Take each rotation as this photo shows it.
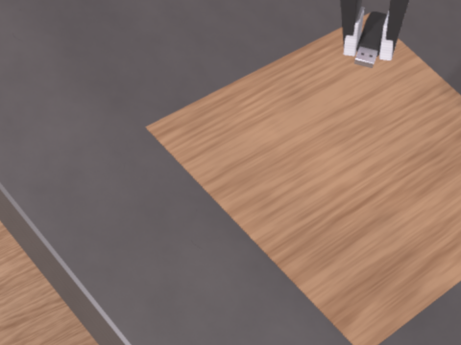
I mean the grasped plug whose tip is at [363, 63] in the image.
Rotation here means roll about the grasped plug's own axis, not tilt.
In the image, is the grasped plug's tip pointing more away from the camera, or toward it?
Toward
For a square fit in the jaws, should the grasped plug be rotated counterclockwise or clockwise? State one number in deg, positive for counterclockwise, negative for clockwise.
9.3
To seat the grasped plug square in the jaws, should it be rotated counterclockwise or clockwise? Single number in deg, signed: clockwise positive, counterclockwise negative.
-9.3
